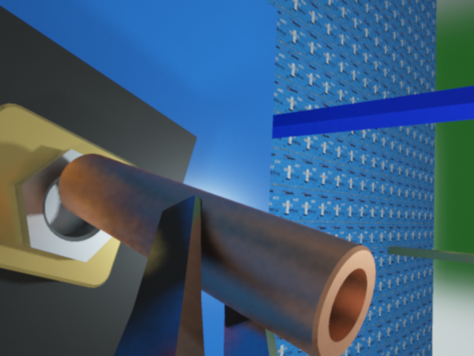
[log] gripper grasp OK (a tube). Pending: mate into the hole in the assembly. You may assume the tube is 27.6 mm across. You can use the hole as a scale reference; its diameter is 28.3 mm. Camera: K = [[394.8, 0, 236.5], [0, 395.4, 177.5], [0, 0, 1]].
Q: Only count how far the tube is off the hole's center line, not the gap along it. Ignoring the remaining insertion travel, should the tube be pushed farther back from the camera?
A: Yes.
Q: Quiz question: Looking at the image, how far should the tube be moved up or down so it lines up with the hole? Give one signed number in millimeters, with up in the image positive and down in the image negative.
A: -10 mm
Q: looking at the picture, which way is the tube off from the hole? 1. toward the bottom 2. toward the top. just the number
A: 2
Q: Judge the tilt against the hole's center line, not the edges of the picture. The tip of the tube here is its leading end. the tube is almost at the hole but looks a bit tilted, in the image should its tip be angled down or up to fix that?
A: its tip should be angled down.
